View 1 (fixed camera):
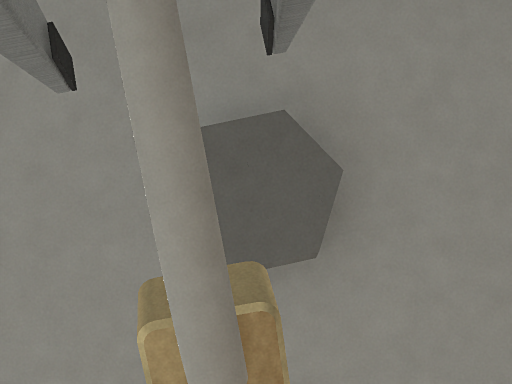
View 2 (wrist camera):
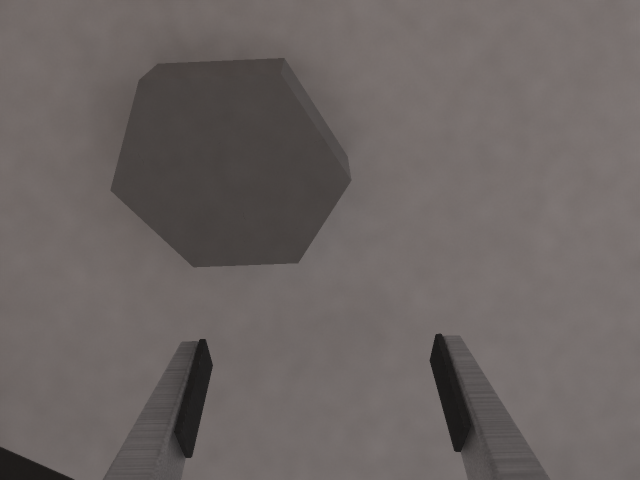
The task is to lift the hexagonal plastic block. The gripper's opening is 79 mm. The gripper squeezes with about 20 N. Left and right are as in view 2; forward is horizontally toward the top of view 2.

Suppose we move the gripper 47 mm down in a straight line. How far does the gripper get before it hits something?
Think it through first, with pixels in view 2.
Path of the gripper's tip: (321, 349) to (319, 263)
Height above the table: 32 mm to -16 mm
After 32 mm, a finger hits the table at (421, 272).
Answer: About 32 mm
